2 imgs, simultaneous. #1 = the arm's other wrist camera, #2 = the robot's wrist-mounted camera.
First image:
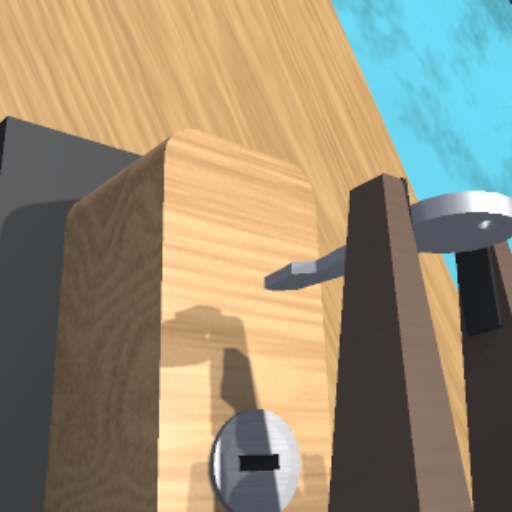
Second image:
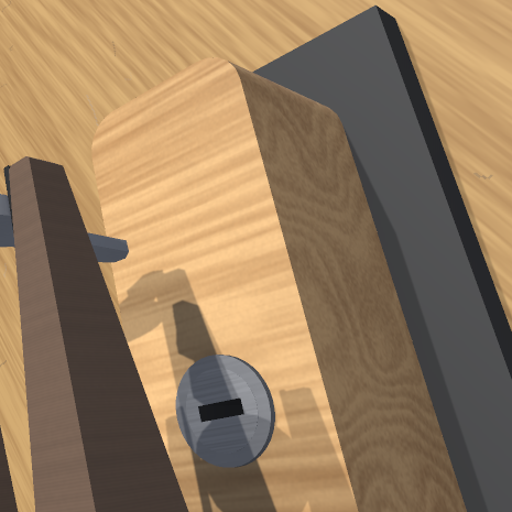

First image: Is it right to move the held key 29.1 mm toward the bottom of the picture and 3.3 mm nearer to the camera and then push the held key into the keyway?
Not yet. Swing the held key's tail end 4.1° toward the top of the picture and 5.1° nearer to the camera, pivoting on its leading end. Then make that move, and slide it straight in.
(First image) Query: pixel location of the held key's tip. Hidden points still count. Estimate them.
(269, 284)
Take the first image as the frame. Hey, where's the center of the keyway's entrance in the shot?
(259, 462)
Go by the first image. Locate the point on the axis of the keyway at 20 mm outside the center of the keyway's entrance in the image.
(337, 444)
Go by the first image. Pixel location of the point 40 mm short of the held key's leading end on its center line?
(460, 224)
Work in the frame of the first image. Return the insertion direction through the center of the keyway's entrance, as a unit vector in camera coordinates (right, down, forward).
[-0.76, 0.34, 0.55]
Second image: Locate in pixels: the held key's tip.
(118, 254)
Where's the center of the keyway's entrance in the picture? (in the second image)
(220, 410)
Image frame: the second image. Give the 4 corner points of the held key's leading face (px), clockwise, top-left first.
(112, 251), (122, 247), (125, 258), (114, 262)
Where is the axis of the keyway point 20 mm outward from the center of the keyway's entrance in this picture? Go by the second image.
(146, 412)
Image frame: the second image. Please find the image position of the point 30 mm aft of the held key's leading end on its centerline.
(6, 235)
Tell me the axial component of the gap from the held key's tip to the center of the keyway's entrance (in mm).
12.0 mm
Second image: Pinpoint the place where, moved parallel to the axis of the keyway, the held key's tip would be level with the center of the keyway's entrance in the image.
(160, 261)
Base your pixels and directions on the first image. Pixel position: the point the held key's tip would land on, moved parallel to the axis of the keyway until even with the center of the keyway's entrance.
(228, 302)
